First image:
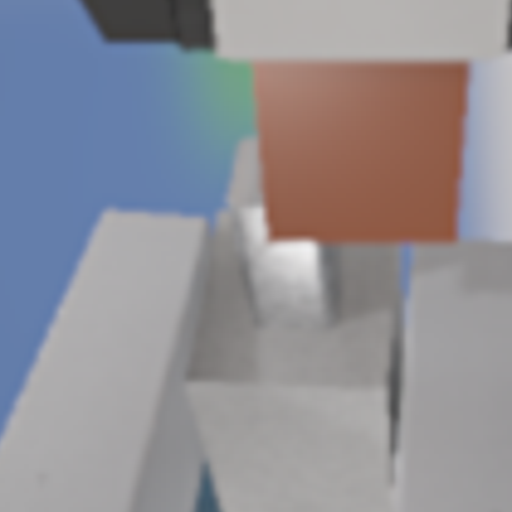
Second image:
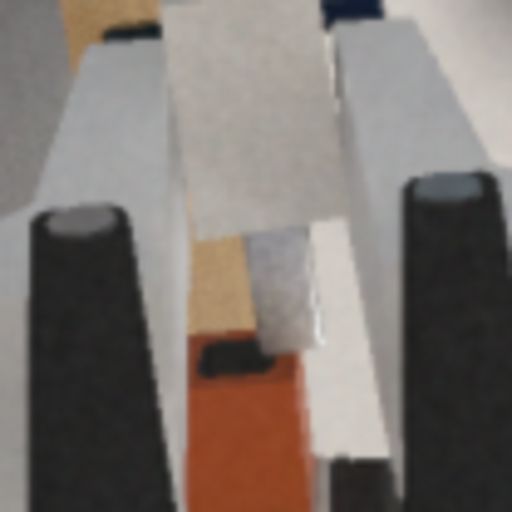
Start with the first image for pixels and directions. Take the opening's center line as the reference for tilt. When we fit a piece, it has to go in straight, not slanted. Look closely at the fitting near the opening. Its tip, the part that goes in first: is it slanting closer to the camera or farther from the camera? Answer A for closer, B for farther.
A
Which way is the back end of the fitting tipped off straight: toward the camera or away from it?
The back end is tipped away from the camera.
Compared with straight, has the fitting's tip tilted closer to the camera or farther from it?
Closer to the camera.
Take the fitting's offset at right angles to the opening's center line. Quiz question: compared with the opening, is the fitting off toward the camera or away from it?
Away from it
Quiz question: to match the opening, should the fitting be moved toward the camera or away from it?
Toward it
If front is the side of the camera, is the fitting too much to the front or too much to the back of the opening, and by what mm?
Too much to the back, 1.6 mm.
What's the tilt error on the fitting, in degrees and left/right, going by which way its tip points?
2.9° left
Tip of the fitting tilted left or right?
Left
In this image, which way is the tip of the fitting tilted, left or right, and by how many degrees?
Left, 2.9 degrees
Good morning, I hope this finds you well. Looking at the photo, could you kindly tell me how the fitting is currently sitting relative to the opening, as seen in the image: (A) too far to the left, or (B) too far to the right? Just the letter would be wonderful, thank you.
A
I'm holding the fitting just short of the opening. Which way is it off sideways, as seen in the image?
Left.
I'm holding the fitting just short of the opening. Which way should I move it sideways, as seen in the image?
Right.
